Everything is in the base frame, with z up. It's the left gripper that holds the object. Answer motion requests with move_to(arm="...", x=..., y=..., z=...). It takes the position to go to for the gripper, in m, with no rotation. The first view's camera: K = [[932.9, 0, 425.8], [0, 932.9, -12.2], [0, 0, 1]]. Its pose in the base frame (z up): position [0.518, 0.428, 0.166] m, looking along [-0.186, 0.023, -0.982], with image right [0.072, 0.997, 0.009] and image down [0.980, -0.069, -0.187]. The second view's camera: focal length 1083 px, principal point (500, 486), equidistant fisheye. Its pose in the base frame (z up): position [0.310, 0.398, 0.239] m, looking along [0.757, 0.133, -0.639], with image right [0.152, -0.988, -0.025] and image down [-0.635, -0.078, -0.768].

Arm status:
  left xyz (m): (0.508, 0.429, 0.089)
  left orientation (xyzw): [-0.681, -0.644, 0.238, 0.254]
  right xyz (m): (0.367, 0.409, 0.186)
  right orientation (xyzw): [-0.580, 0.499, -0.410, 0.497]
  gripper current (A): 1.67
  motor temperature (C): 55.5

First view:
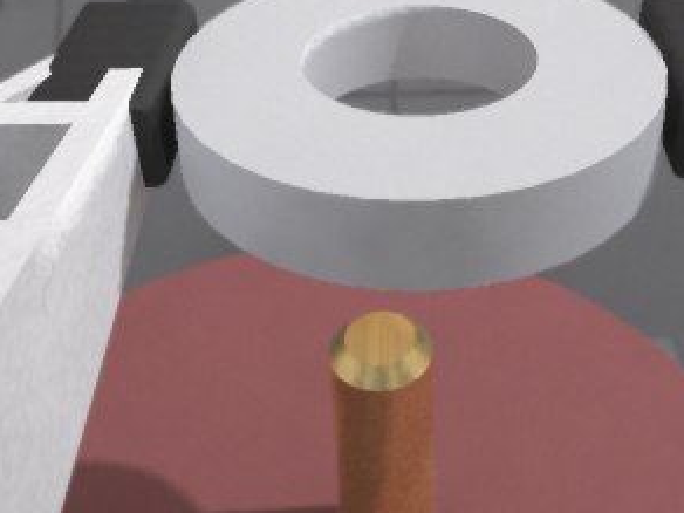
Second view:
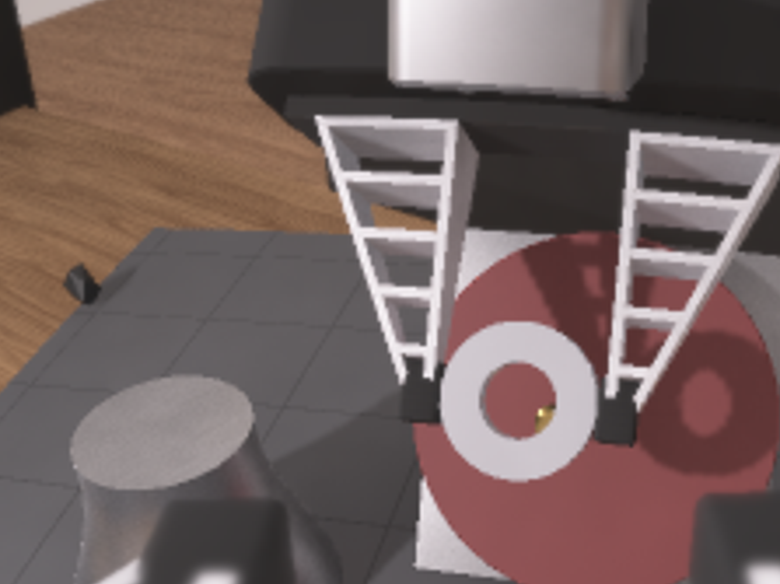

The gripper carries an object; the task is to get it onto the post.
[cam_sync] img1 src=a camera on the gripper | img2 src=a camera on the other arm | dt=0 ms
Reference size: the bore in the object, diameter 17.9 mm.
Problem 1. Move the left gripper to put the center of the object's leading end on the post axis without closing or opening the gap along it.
move_to(arm="left", x=0.504, y=0.425, z=0.084)
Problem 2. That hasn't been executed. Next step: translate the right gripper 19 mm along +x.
move_to(arm="right", x=0.386, y=0.409, z=0.186)
